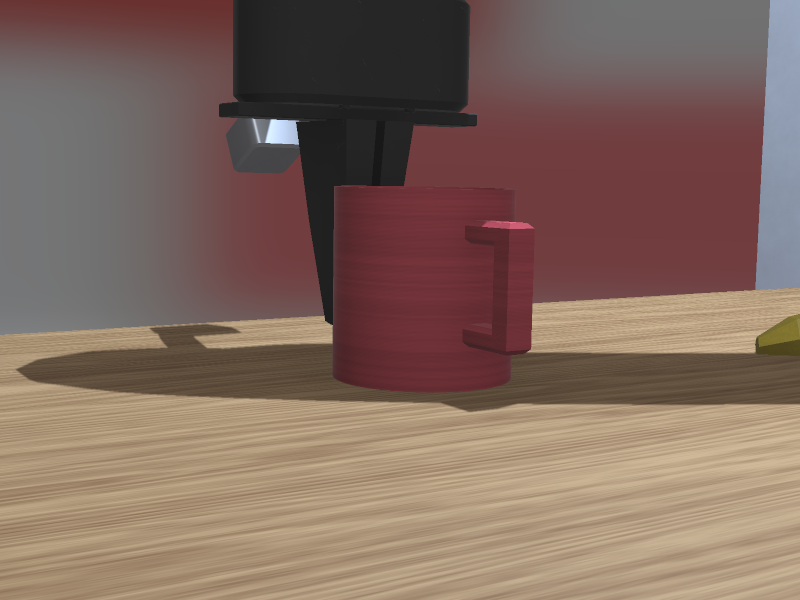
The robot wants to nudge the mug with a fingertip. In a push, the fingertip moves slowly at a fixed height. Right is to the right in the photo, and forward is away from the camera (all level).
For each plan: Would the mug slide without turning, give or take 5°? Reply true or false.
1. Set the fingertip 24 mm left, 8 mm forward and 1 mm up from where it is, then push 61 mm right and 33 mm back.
false
